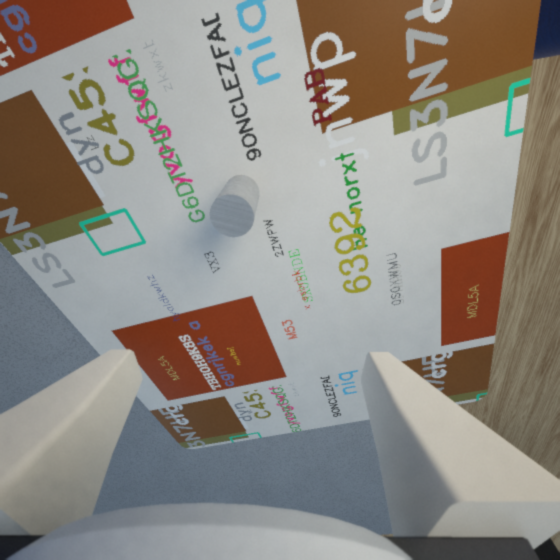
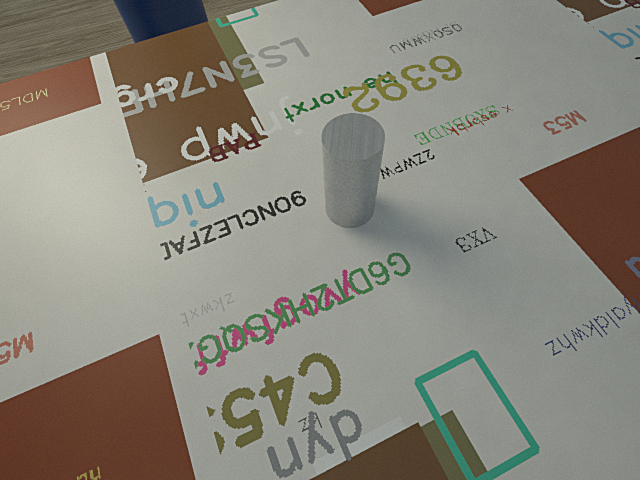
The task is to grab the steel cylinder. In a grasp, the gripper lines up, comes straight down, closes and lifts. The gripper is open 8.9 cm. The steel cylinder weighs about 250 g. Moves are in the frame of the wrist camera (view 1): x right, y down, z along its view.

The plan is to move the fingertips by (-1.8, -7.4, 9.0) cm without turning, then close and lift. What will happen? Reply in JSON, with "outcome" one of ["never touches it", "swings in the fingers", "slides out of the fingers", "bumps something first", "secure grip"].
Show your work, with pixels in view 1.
Open fingertips: (176, 222) and (301, 224)
Their height above the table: 3.0 cm
Way in: clear.
The fingers overlap it by 2.5 cm from their tips.
Width at the pads: 2.6 cm
Once gripped, the pads press on it about 10° from head-on.
Weight: about 250 g
Center of mass: (237, 203), 1.0 cm horizontally from the middle of where it's gripped
The pads can hold that.
Answer: {"outcome": "secure grip"}

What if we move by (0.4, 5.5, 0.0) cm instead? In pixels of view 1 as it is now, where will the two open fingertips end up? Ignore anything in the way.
(147, 504) and (372, 505)

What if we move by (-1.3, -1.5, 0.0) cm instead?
(106, 327) and (331, 329)
